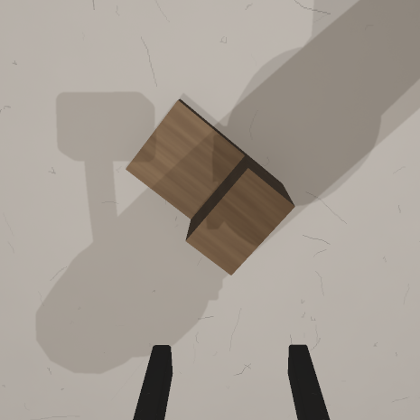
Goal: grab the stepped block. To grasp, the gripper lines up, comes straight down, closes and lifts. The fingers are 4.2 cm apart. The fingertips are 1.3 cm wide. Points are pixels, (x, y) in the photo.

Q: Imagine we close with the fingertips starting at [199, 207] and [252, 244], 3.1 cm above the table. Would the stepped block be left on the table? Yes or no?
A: No
